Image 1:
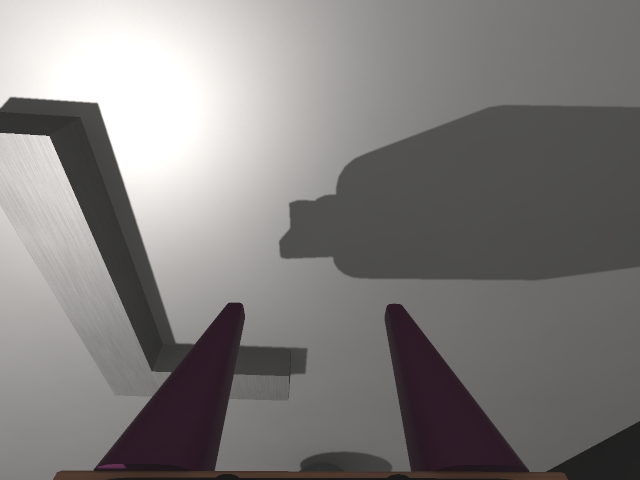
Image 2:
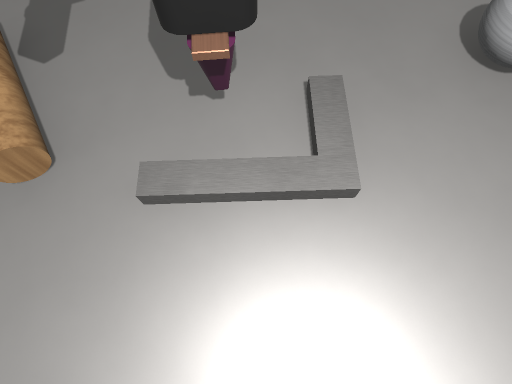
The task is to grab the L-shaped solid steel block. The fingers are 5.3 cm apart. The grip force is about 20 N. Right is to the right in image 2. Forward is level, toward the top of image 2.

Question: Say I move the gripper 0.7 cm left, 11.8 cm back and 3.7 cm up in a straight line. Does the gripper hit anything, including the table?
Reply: No
